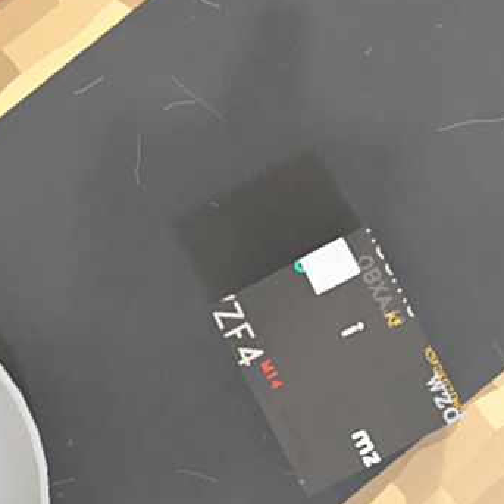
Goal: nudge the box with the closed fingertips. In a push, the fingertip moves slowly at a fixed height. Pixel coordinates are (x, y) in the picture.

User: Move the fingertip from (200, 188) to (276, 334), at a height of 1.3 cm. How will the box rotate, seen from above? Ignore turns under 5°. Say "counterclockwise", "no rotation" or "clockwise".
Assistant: counterclockwise
